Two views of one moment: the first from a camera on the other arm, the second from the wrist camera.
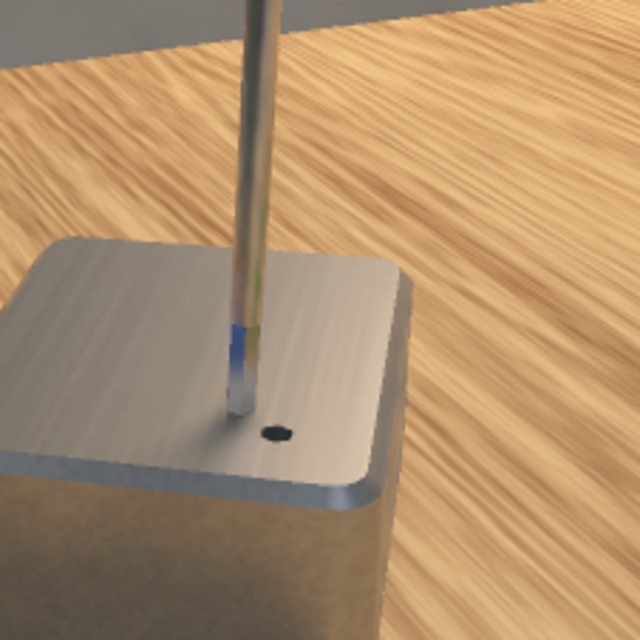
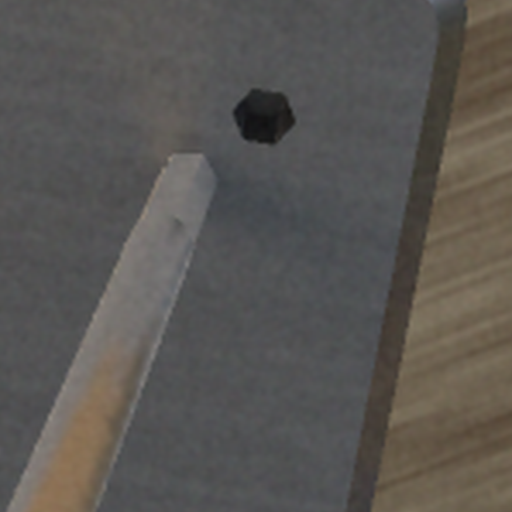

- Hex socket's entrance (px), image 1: (276, 433)
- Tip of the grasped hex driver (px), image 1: (240, 410)
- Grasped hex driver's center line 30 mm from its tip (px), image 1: (256, 129)
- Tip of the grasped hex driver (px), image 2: (188, 177)
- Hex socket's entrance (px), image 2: (263, 116)
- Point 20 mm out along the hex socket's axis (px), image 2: (254, 269)
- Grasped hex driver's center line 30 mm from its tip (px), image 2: (92, 413)
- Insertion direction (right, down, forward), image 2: [0.00, -0.21, 0.98]
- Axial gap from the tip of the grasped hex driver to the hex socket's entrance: 0.3 mm
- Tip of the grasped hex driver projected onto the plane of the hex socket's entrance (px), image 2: (188, 175)
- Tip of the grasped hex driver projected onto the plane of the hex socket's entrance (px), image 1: (240, 412)
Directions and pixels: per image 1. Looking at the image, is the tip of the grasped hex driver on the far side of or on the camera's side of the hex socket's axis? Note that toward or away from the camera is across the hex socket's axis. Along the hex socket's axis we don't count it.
Far side
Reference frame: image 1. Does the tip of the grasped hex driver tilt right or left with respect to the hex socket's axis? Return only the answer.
Left
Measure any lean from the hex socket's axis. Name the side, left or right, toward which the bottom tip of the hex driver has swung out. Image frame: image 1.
left
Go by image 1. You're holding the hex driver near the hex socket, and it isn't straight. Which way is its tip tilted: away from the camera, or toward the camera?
toward
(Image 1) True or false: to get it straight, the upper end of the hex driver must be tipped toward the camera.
True
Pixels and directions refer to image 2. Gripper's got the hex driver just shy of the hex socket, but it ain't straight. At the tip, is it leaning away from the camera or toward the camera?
Away
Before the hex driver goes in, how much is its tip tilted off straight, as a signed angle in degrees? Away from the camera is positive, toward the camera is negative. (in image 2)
+2°
